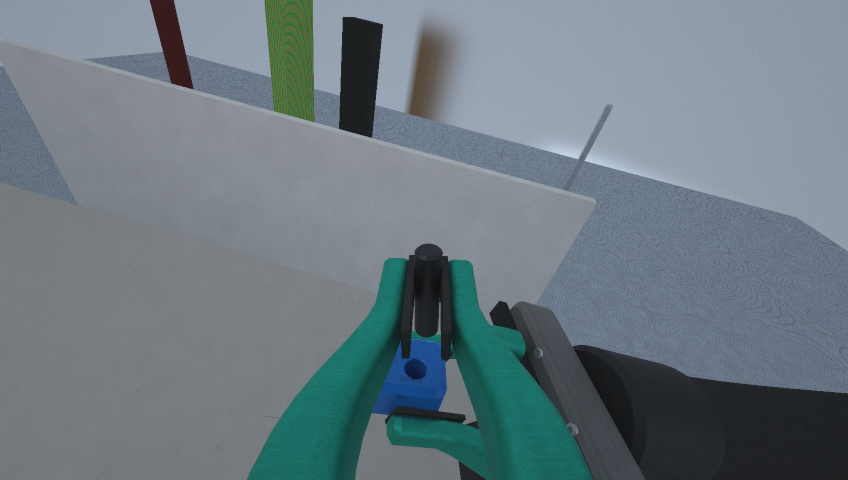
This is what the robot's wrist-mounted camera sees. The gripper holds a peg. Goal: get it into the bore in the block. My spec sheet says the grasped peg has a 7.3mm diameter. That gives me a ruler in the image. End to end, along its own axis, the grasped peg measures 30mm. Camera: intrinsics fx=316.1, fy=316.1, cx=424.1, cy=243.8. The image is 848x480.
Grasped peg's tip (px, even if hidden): [426, 329]
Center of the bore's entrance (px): [415, 368]
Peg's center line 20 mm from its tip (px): [427, 280]
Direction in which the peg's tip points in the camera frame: [-0.02, 0.83, 0.56]
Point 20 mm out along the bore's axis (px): [426, 331]
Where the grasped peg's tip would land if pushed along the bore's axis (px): [413, 371]

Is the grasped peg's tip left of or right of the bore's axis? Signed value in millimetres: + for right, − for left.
-0.3

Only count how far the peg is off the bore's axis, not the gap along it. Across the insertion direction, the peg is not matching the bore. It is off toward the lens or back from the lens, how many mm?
Toward the lens, 1.6 mm.

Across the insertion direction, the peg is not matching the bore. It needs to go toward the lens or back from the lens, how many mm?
Back from the lens, 1.6 mm.

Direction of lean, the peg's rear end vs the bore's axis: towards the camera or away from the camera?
Towards

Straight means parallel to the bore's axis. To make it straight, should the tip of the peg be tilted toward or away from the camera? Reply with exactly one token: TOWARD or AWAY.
TOWARD

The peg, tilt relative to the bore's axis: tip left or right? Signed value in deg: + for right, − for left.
10

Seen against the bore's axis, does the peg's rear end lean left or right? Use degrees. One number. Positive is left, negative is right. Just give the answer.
10
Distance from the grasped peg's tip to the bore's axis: 1.6 mm
